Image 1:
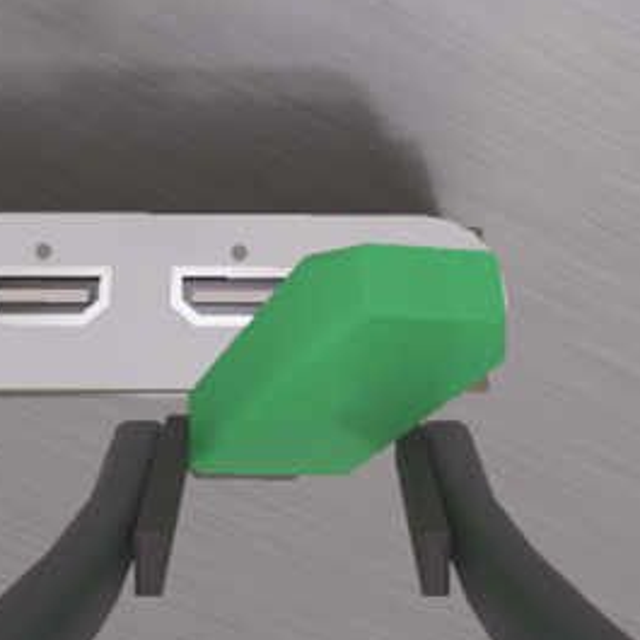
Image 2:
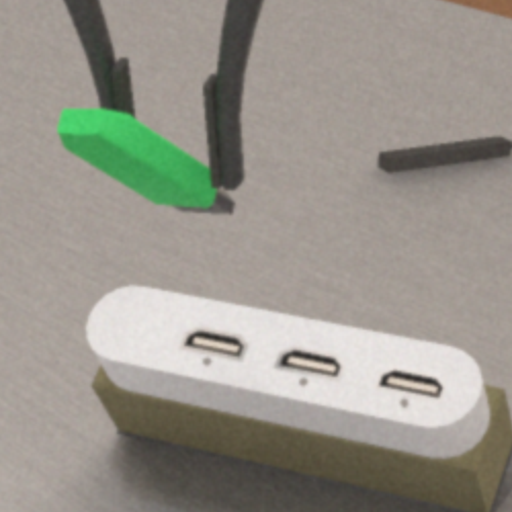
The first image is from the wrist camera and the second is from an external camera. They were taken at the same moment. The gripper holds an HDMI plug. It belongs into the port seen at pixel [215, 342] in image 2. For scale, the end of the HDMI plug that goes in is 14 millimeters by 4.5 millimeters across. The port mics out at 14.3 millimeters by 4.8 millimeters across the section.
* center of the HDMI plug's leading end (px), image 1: (243, 456)
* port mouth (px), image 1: (238, 295)
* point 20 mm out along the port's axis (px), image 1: (244, 283)
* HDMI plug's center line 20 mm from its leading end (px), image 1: (306, 398)
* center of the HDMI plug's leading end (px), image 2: (209, 203)
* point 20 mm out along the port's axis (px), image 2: (193, 297)
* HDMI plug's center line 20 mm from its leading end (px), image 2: (159, 171)
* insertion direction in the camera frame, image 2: [0.29, 0.45, 0.85]
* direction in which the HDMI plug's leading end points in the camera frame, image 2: [0.58, 0.23, 0.78]
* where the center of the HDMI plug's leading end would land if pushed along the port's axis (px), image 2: (242, 280)
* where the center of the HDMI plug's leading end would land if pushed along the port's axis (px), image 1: (233, 445)
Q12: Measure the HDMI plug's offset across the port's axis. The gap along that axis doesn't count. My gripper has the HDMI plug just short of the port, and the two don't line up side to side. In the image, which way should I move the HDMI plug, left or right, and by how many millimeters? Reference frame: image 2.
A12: Left, 12 mm
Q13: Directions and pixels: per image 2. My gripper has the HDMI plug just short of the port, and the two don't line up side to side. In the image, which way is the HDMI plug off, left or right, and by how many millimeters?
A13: Right, 12 mm
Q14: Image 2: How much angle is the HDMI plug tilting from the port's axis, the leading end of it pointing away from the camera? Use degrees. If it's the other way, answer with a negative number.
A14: 3
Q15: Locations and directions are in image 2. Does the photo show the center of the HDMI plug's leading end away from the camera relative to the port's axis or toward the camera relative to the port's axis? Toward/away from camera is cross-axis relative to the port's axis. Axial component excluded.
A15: away
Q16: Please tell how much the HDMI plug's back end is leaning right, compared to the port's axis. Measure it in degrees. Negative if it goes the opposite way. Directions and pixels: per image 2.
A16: -21
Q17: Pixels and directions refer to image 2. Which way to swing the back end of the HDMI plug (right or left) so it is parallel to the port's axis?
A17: right
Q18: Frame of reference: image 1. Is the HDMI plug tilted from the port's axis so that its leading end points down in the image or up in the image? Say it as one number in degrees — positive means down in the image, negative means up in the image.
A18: 16
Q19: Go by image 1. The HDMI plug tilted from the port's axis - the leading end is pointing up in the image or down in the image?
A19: down
